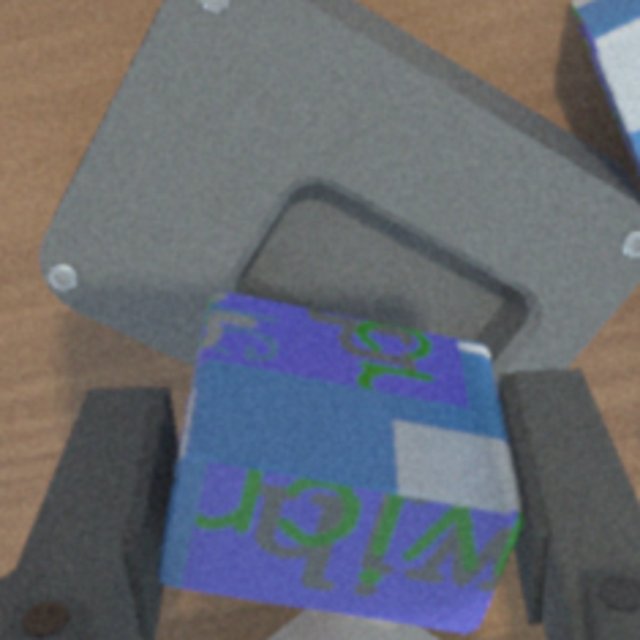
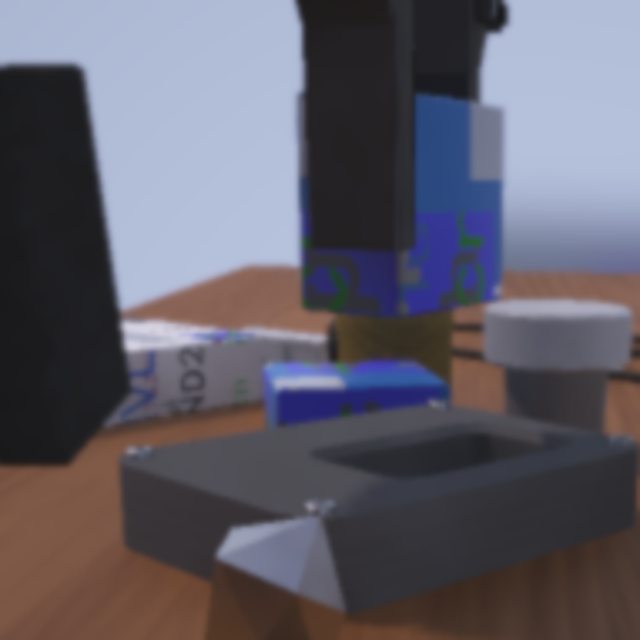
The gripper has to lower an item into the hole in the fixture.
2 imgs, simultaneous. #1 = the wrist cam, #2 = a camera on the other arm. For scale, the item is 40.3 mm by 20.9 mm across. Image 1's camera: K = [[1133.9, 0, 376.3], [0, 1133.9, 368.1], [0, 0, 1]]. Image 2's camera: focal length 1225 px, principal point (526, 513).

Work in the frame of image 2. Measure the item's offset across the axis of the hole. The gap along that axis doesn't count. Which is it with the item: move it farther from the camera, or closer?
Move it farther from the camera, 6.1 mm.
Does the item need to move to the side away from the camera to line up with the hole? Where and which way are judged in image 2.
Yes
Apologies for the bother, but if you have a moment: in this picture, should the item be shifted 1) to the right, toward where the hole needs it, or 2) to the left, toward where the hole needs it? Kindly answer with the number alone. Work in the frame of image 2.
1
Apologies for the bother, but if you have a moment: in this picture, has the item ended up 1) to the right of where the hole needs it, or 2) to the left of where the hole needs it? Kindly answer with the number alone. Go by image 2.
2
